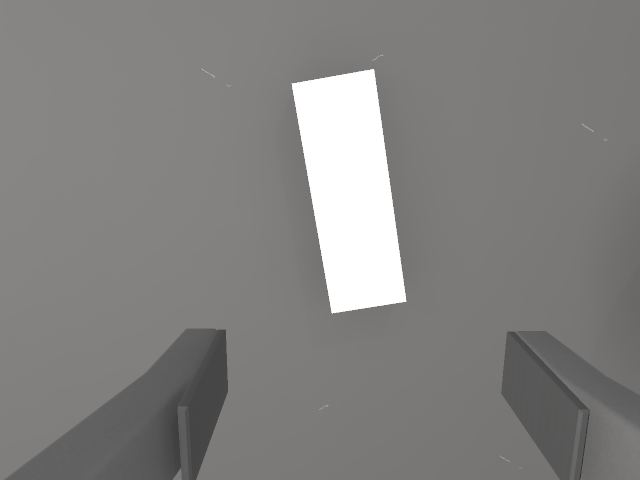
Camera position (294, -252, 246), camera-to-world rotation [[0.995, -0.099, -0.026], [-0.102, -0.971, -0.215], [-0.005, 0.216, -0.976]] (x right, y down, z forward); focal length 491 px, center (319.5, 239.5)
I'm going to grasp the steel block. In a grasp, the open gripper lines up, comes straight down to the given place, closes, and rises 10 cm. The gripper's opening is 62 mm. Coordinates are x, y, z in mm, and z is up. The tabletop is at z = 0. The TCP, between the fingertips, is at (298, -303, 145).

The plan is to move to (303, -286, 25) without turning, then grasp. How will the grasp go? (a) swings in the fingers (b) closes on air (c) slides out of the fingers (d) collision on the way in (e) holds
b

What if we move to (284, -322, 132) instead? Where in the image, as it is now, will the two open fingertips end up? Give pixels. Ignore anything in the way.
(193, 412) and (431, 414)

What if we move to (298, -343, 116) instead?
(262, 441) and (469, 443)
